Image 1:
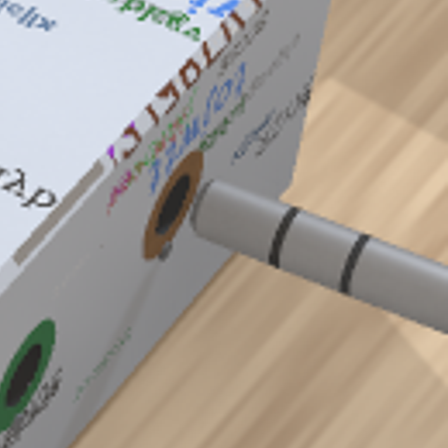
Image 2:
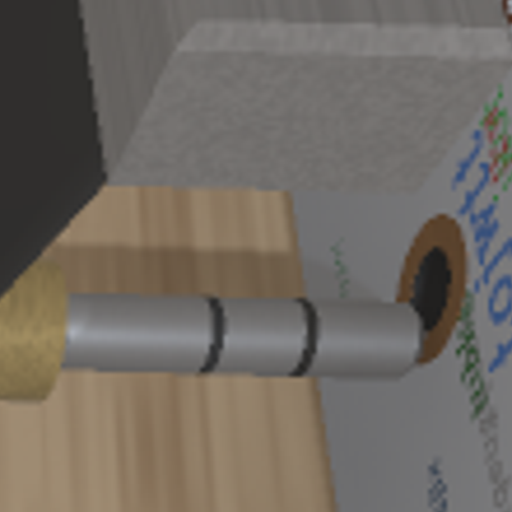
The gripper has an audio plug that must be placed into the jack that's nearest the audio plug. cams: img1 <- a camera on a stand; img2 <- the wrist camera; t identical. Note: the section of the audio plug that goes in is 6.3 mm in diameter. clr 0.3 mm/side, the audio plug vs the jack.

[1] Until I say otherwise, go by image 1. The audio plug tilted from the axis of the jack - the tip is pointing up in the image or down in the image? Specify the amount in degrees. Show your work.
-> Tip at [199, 203]
20 mm back along its center line: [386, 276]
If it were straight, that would be at [380, 289]
The difference has a component of 14.7 px up in the image
At about 10.2 px/mm, that's 14.7 / 10.2 = 1.4 mm
Its rear end leans asin(1.4 / 20) = 4° that way, so its tip points down in the image
Final answer: down, 4°
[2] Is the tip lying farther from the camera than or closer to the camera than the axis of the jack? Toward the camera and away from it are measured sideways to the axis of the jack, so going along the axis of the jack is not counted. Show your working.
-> Image 1: tip at [199, 203], jack at [172, 205]
Image 2: tip at [410, 341], jack at [430, 290]
Let g be the gap along the axis, d the offset away from image 1's camera, and s the offset downward in image 1
s ≈ -1.3 mm
In image 1 it looks 2.3 mm out along the axis: 0.96 g + 0.26 d = 2.3
In image 2 it looks 4.2 mm across the axis (down is positive): 0.99 d - 0.11 s = 4.2
Solving: g = 1.3 mm, d = 4.1 mm
Final answer: farther
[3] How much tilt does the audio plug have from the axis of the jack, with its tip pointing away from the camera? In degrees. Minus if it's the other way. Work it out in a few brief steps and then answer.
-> Tip at [199, 203]
20 mm back along its center line: [386, 276]
If it were straight, that would be at [380, 289]
The difference has a component of 0.2 px farther from the camera
At about 2.33 px/mm, that's 0.2 / 2.33 = 0.1 mm
Its rear end leans asin(0.1 / 20) = 0° that way
Final answer: 0
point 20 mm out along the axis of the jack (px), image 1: [354, 291]
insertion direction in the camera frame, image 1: [-0.81, -0.40, 0.43]
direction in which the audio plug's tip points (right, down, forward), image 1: [-0.84, -0.33, 0.42]
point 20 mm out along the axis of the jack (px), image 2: [180, 279]
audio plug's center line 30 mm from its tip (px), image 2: [44, 330]
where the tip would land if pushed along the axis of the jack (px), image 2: [426, 342]
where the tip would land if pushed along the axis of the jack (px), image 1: [188, 198]
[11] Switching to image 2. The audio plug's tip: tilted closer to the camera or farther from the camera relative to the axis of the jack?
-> farther
